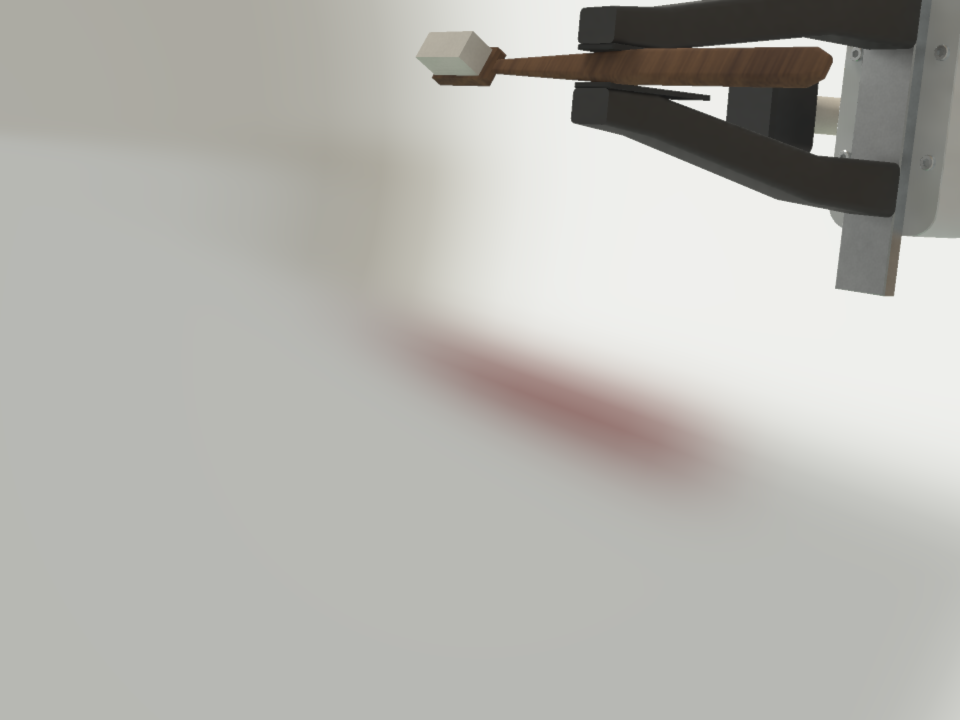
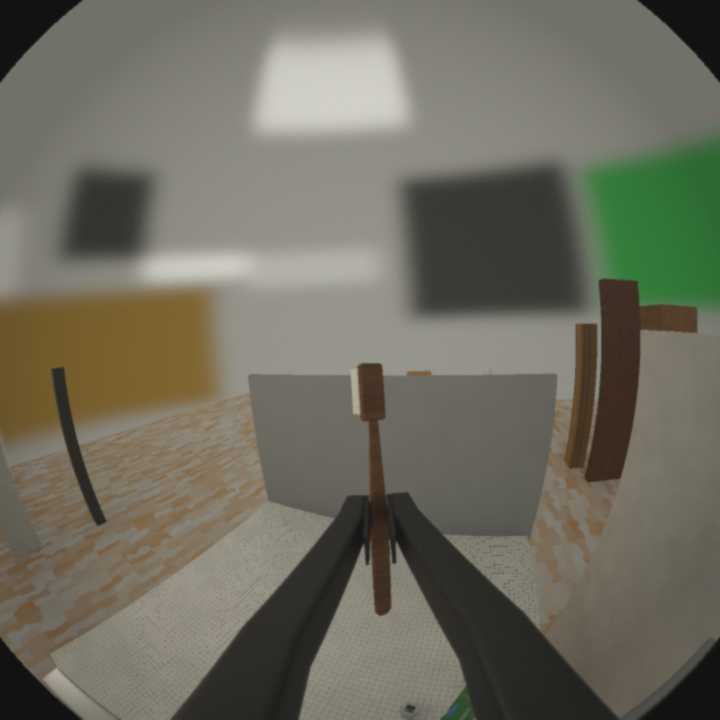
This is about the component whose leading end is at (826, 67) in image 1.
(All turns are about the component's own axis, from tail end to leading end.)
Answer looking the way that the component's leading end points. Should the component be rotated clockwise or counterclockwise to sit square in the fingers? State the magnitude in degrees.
Clockwise, 30°
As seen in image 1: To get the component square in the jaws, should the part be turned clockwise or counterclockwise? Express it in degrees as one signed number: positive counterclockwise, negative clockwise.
30
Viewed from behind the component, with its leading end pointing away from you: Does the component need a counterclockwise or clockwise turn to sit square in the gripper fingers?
Clockwise
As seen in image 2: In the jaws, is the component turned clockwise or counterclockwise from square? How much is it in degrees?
Counterclockwise, 30°
